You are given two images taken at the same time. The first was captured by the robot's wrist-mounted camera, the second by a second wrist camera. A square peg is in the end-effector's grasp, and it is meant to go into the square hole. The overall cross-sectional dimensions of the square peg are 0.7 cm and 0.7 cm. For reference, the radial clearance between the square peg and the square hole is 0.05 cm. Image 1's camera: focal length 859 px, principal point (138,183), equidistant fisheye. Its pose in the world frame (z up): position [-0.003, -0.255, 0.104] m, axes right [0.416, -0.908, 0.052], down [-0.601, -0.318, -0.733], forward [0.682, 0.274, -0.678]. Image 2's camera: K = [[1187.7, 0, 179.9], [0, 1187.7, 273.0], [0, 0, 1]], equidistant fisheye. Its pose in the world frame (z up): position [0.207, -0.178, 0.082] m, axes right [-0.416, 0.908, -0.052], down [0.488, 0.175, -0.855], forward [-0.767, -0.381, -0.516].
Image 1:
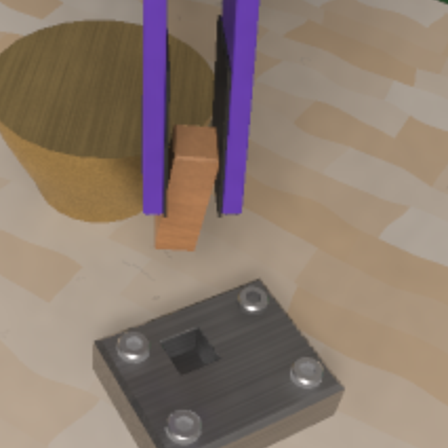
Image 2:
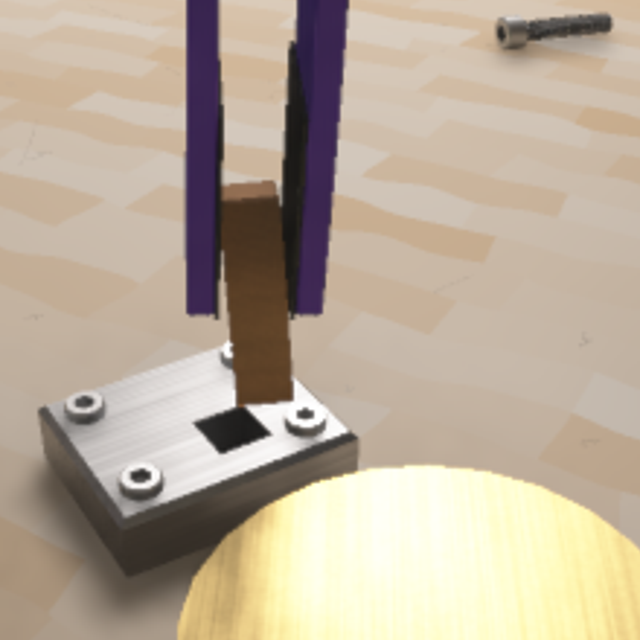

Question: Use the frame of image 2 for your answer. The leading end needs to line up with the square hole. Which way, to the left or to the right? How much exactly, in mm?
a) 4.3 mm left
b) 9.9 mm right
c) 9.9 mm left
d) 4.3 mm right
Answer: a
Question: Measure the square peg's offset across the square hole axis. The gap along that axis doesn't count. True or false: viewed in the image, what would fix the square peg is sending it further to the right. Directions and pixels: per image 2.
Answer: False
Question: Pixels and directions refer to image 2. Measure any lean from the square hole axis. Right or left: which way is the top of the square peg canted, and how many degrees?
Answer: Left, 3 degrees
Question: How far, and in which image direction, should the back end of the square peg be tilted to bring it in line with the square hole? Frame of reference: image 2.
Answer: 3° to the right
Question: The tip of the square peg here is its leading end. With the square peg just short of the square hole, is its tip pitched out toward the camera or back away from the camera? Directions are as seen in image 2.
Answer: Out toward the camera
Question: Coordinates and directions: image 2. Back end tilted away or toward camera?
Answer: away
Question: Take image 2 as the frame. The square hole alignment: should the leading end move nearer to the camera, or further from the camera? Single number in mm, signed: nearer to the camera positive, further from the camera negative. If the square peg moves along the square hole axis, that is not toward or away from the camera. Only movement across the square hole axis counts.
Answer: -13.3
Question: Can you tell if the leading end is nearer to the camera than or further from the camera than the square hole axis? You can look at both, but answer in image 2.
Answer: Nearer
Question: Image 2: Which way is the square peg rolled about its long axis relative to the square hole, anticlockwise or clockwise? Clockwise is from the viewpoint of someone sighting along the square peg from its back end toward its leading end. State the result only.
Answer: Clockwise
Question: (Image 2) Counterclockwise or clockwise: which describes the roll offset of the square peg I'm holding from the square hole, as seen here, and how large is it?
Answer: Clockwise, 27°.
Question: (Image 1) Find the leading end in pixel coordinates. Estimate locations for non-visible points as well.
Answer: (174,234)
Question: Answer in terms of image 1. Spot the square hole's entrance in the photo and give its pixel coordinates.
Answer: (190,350)
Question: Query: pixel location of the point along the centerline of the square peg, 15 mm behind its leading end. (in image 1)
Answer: (186,184)
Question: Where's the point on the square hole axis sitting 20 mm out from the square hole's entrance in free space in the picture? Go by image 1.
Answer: (201,278)
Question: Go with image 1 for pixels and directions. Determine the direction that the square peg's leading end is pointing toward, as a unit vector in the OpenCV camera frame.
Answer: [-0.10, 0.59, 0.80]
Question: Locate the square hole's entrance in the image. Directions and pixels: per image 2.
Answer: (232,428)
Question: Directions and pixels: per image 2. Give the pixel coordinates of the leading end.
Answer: (264,393)
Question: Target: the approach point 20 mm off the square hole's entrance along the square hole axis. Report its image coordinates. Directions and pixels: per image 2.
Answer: (228,309)
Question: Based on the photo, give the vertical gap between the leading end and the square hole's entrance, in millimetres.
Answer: 16.1 mm
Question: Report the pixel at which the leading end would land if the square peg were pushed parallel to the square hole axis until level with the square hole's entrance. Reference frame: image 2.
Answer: (265,491)
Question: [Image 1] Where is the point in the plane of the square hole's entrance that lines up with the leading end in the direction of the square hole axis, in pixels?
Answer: (167,293)
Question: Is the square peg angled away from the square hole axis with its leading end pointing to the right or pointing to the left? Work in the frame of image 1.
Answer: Left
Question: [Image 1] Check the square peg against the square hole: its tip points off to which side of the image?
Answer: Left
